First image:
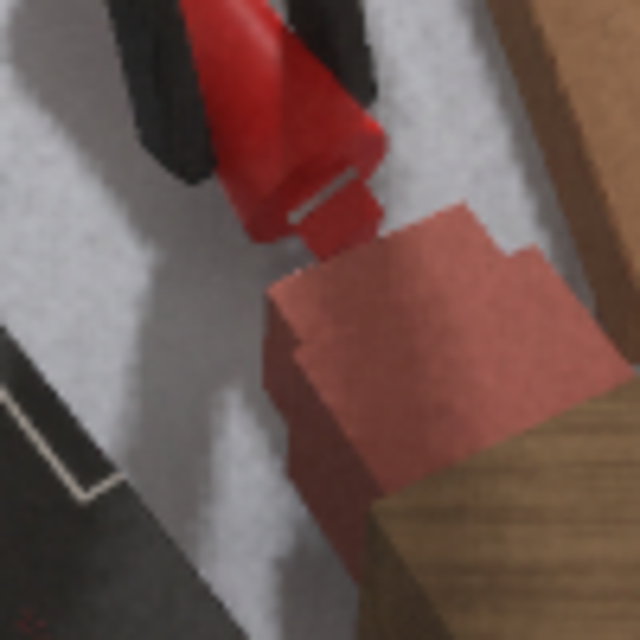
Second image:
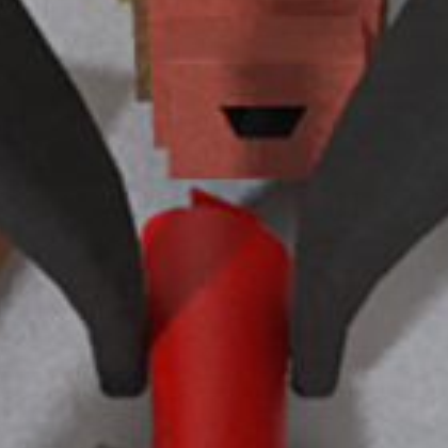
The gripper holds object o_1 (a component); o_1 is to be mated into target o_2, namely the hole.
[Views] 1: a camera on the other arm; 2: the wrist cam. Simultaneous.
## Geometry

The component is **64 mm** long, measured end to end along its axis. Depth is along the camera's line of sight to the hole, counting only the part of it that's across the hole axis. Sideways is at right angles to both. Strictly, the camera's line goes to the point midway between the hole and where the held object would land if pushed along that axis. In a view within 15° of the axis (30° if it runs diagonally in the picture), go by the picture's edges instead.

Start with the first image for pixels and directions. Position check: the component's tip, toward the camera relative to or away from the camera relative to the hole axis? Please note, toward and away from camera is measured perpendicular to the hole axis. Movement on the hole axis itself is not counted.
away

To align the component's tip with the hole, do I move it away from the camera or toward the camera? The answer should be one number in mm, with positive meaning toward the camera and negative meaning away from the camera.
6.6

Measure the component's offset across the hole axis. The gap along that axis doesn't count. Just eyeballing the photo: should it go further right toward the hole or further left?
It should go further left.

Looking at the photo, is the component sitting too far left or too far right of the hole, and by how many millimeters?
Too far right, 2.5 mm

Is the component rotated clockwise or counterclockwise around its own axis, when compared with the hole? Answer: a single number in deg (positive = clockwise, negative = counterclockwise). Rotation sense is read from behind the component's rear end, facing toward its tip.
28
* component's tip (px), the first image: [356, 242]
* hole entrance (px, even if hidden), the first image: [360, 292]
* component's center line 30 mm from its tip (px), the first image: [209, 33]
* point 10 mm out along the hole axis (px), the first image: [306, 216]
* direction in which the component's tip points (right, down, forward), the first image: [0.48, 0.66, -0.58]
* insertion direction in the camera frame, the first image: [0.48, 0.64, -0.60]
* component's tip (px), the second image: [218, 211]
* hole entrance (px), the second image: [263, 123]
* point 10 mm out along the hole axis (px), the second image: [264, 181]
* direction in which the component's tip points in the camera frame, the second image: [-0.01, -0.73, 0.69]
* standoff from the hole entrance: 8.4 mm
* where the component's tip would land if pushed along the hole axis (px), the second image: [218, 162]
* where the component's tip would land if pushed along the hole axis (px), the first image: [401, 305]
